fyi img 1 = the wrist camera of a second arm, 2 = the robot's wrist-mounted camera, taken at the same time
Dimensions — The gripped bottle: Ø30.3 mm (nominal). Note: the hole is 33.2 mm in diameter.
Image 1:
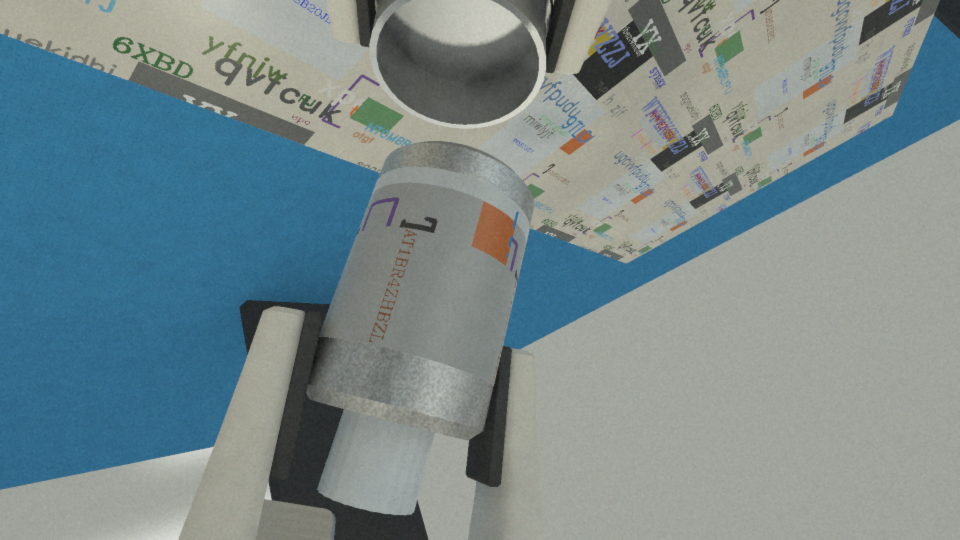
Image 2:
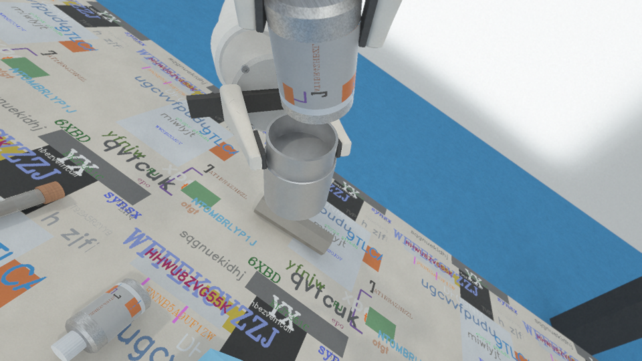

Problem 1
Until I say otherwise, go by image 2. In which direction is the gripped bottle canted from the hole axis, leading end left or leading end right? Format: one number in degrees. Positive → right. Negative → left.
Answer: 8
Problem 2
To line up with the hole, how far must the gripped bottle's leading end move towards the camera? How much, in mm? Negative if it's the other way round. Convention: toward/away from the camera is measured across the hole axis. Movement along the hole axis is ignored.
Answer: -4.3
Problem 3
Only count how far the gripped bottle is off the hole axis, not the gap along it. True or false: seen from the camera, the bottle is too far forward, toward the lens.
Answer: True
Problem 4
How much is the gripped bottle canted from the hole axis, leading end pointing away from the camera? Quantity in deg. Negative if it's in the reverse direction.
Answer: 7
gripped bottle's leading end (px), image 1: [460, 184]
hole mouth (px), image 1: [458, 69]
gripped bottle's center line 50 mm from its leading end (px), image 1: [381, 448]
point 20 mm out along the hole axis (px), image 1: [450, 148]
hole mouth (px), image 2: [302, 134]
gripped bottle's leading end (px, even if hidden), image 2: [317, 101]
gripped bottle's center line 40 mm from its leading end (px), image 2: [313, 3]
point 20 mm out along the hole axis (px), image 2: [306, 101]
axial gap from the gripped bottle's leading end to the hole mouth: 23.8 mm
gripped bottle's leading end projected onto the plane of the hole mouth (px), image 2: [311, 142]
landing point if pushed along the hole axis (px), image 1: [468, 91]
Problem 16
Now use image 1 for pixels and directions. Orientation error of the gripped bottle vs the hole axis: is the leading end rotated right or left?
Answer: right
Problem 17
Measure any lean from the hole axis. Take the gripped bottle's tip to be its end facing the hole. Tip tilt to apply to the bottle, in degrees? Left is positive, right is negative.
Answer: +10°
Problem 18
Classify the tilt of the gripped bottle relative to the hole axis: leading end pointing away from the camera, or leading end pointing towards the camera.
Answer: towards
